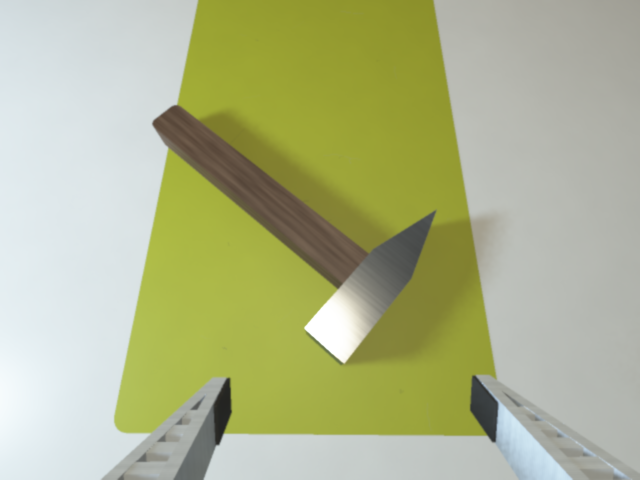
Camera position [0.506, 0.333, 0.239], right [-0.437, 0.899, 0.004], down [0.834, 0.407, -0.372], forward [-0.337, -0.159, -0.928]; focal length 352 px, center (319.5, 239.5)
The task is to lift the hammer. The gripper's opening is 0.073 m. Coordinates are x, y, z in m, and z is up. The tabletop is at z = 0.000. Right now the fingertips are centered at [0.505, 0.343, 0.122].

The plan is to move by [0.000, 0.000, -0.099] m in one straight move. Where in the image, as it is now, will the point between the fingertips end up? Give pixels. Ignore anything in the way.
[336, 388]

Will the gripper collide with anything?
No.

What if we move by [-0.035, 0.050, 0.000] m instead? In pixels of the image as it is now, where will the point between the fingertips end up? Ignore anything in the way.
[541, 360]
